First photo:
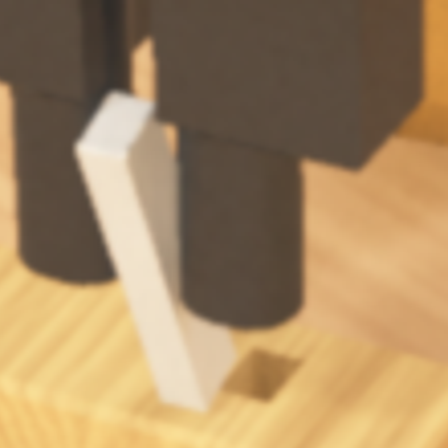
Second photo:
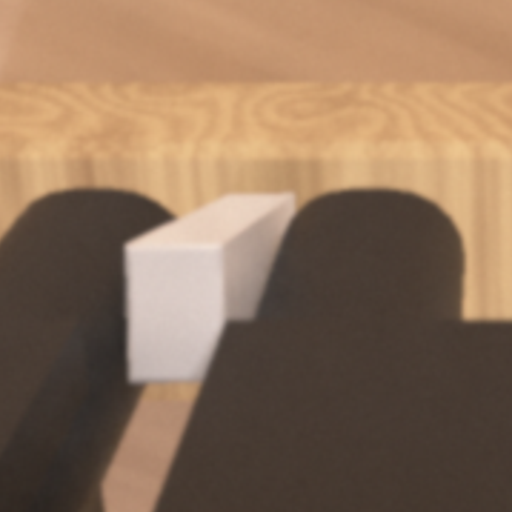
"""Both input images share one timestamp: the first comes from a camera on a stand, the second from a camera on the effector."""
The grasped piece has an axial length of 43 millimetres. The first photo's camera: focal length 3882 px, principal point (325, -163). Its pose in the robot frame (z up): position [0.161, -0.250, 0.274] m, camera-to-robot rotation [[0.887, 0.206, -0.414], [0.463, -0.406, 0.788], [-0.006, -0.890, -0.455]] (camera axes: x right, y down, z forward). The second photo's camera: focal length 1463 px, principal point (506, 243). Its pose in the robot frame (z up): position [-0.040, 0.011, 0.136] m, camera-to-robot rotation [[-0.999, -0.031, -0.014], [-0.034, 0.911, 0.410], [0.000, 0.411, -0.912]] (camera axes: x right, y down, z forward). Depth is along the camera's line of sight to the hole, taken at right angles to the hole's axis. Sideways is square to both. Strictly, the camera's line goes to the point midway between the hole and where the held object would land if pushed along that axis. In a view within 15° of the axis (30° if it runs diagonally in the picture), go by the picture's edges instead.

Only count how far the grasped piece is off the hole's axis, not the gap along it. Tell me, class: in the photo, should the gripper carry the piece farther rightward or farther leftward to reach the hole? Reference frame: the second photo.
It should carry it farther leftward.
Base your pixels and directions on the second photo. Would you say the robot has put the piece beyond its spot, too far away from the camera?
No
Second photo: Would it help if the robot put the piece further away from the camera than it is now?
Yes
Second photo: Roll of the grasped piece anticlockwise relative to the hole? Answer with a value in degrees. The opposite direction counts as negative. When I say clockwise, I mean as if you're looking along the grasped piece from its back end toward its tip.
0
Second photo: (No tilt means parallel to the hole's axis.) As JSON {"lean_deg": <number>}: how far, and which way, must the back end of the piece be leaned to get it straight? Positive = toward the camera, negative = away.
{"lean_deg": -18}
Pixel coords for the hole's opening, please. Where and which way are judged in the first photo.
(260, 374)
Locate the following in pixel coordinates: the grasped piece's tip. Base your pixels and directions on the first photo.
(199, 380)
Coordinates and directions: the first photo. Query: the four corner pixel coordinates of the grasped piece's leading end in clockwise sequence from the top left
(192, 347), (236, 358), (206, 413), (162, 402)
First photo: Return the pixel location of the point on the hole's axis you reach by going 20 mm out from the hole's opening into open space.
(258, 226)
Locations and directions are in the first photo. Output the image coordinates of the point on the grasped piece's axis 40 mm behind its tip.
(122, 142)
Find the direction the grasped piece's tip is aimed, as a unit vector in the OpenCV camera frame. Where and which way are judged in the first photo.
[0.18, 0.72, 0.67]
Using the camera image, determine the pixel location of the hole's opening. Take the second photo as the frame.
(216, 291)
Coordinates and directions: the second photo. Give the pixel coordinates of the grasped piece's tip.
(263, 240)
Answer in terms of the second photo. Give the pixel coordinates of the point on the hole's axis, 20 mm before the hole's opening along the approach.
(169, 405)
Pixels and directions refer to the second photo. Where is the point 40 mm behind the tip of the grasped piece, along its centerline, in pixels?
(184, 307)
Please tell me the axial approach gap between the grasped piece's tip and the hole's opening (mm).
1 mm
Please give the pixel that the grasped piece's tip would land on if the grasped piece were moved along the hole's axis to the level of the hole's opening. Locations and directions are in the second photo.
(265, 233)
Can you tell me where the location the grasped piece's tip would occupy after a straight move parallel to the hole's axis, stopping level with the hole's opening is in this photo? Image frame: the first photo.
(199, 391)
